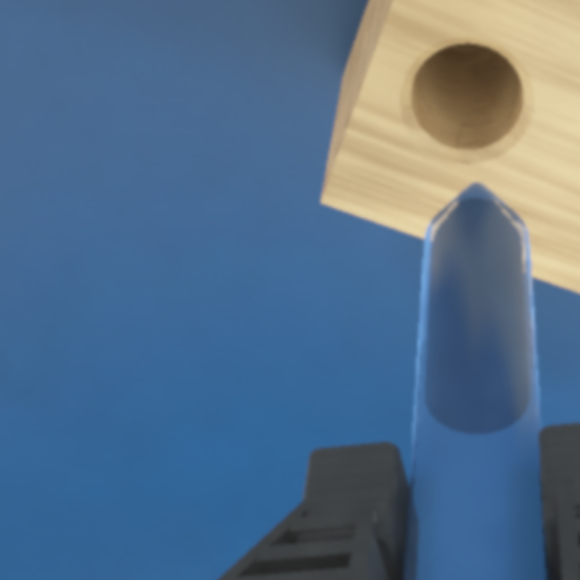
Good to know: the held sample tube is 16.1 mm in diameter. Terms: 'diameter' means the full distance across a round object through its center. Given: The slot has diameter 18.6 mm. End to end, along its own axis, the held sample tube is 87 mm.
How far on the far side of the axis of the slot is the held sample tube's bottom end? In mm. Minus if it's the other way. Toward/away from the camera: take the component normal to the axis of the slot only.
9
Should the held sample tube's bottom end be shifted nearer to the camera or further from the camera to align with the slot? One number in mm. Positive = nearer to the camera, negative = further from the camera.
9
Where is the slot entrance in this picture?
(467, 103)
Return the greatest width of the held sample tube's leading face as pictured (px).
25
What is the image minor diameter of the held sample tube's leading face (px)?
22
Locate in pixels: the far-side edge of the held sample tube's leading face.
(476, 204)
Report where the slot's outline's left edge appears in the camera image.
(410, 103)
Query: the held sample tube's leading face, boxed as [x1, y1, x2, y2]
[464, 182, 489, 204]
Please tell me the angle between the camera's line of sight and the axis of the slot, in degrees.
27
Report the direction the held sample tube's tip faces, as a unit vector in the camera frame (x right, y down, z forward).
[0.00, -0.72, 0.70]
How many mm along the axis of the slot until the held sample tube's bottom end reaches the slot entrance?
12 mm
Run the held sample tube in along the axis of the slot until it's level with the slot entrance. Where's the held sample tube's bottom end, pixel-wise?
(476, 155)
